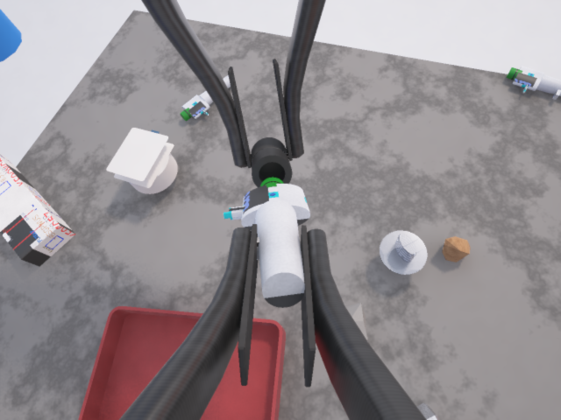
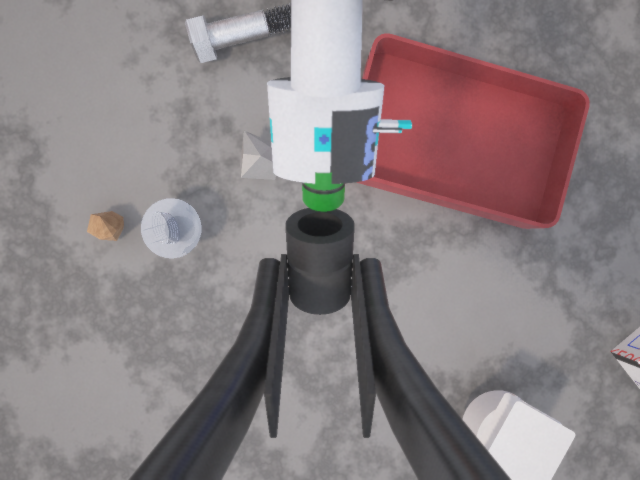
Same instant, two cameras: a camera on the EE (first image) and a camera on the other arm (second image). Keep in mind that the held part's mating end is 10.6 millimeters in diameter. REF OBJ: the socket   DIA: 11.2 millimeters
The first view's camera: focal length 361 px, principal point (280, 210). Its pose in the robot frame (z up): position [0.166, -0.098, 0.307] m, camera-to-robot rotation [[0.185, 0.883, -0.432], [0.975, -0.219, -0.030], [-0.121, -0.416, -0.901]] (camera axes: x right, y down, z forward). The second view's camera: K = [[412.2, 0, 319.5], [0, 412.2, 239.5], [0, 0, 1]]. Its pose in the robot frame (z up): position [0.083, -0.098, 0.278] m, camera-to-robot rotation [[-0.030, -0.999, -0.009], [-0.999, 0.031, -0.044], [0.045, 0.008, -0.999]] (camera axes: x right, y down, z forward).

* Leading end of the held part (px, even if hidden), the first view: (272, 188)
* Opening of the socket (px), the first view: (272, 174)
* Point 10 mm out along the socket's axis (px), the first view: (273, 184)
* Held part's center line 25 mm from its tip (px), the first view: (275, 213)
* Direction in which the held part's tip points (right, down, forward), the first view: [-0.06, -0.41, 0.91]
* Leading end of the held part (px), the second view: (323, 199)
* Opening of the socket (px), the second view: (320, 224)
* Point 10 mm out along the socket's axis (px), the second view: (320, 188)
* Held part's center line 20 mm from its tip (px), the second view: (324, 124)
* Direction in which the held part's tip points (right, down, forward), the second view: [-0.01, 0.76, 0.65]
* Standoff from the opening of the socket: 4 mm
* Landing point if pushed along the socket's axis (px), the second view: (323, 214)
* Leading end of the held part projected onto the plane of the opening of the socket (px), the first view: (271, 184)
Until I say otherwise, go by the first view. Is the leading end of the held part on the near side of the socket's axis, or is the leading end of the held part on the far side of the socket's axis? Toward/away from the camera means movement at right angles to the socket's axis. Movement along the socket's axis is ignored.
Far side
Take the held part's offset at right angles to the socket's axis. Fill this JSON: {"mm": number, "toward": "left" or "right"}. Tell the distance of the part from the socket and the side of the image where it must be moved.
{"mm": 1, "toward": "right"}
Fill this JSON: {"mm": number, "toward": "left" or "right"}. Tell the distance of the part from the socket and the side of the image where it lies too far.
{"mm": 1, "toward": "left"}
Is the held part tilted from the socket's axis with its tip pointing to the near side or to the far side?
Far side
